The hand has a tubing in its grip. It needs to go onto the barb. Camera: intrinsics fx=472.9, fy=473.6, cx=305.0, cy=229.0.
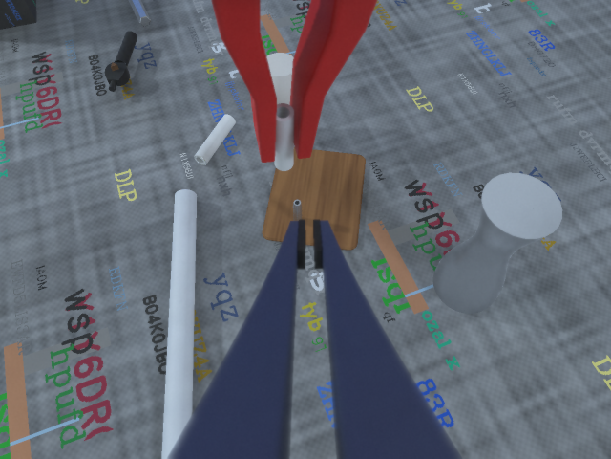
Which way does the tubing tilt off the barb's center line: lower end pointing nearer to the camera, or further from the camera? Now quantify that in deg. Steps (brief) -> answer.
Lower end at (284,163)
30 mm back along its center line: (282,112)
If it were straight, that would be at (280,105)
The difference has a component of 6.8 px nearer to the camera
At about 2.28 px/mm, that's 6.8 / 2.28 = 3.0 mm
Its back end leans asin(3.0 / 30) = 6° that way, so its lower end points further from the camera
=> 6° further
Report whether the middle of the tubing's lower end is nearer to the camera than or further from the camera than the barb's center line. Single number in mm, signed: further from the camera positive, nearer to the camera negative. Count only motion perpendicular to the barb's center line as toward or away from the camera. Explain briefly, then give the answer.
Lower end at (284,163), barb at (297,202)
Gap along the axis ≈ 32.7 mm
Pushed straight on, it lands at (286,209)
Its miss has a component of 6.6 px nearer to the camera
Scale that way ≈ 1.9 px/mm
Offset = 6.6 / 1.9 = 3.5 mm
=> -3.5
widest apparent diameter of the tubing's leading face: 19 px
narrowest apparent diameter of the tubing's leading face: 16 px
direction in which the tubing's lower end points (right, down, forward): [-0.03, 0.41, 0.91]
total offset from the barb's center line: 5.8 mm
